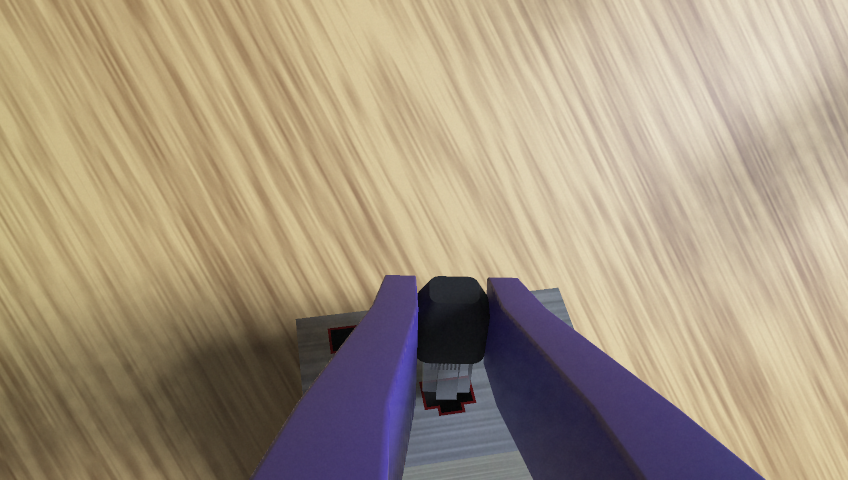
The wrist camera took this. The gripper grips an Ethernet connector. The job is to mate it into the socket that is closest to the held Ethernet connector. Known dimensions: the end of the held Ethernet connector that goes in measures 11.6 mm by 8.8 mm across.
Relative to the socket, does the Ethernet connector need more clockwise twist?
No.
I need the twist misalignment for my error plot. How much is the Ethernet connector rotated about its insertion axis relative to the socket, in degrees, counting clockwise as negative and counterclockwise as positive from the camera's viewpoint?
-10°
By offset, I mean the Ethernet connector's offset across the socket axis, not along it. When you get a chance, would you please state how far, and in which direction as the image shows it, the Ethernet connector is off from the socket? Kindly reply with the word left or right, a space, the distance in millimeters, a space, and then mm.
left 1 mm
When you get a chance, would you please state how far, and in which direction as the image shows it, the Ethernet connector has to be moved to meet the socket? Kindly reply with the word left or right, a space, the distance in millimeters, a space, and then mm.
right 1 mm
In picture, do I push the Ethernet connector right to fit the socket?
Yes
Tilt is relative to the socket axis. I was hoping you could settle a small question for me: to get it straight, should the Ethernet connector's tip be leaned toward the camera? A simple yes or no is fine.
No
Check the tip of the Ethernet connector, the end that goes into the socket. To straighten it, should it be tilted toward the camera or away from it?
Away from it
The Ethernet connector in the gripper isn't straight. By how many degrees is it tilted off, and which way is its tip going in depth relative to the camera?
3°, tip toward the camera
